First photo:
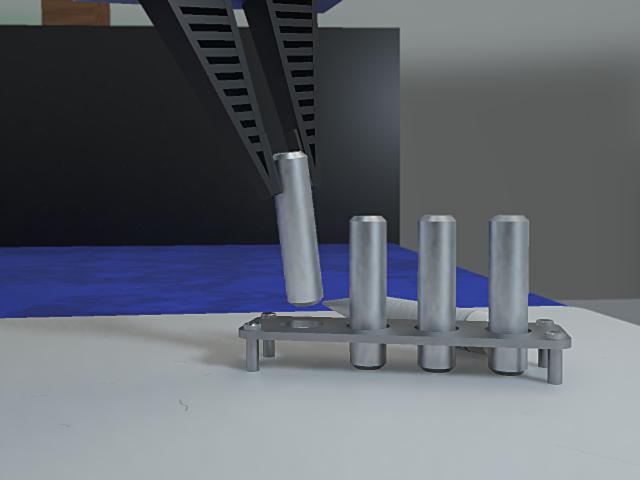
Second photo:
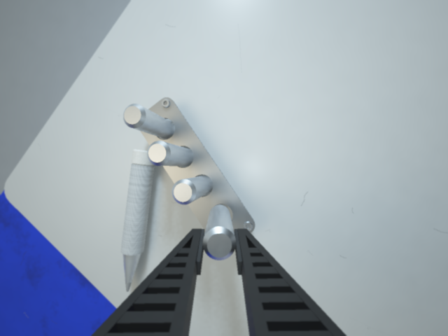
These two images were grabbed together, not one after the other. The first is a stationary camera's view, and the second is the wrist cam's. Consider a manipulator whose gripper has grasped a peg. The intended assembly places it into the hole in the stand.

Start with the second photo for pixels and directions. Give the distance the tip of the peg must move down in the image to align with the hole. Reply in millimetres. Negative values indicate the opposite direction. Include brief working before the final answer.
Tip at (219, 214), hole at (221, 215)
Gap along the axis ≈ 8.7 mm
Pushed straight in, it lands at (221, 211)
Its miss has a component of 3.3 px up in the image
Scale that way ≈ 1.34 px/mm
Offset = 3.3 / 1.34 = 2.5 mm
Final answer: 2.5
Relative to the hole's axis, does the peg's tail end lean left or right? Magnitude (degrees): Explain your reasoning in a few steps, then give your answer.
Tip at (219, 214)
50 mm back along its center line: (219, 238)
If it were straight, that would be at (202, 238)
The difference has a component of 17.0 px right
At about 2.12 px/mm, that's 17.0 / 2.12 = 8.0 mm
Its tail end leans asin(8.0 / 50) = 9° that way, so its tip points left
Final answer: 9° right
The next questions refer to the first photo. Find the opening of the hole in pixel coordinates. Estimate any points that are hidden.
(302, 323)
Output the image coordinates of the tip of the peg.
(306, 302)
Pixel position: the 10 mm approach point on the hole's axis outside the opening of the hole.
(301, 299)
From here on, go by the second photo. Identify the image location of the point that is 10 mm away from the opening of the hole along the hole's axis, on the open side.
(219, 218)
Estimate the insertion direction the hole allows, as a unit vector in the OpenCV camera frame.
[0.14, 0.00, 0.99]
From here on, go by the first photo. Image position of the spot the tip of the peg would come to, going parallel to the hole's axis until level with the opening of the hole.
(306, 324)
